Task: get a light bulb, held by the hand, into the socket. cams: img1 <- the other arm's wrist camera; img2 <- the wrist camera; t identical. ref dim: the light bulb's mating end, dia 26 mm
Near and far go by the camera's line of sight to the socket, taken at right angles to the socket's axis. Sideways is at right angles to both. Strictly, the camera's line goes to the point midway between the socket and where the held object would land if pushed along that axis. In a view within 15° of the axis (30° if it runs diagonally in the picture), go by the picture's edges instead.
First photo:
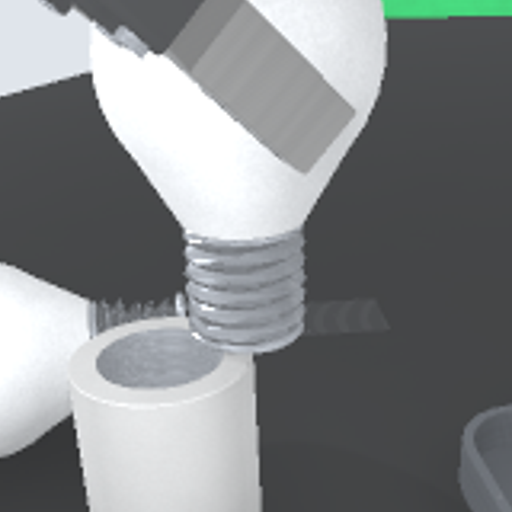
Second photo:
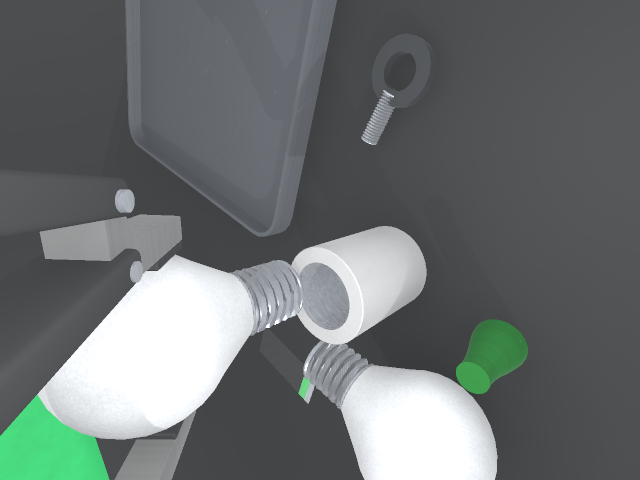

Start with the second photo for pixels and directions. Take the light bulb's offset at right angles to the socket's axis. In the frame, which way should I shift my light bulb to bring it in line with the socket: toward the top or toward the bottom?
bottom

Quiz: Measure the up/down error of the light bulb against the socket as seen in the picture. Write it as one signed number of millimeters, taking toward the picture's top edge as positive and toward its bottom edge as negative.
+9.0 mm

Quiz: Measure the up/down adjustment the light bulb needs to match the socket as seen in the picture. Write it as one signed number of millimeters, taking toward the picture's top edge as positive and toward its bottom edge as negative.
-9.0 mm

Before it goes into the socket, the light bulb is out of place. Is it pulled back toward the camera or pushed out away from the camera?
Pushed out

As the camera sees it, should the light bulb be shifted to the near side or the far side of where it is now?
the near side
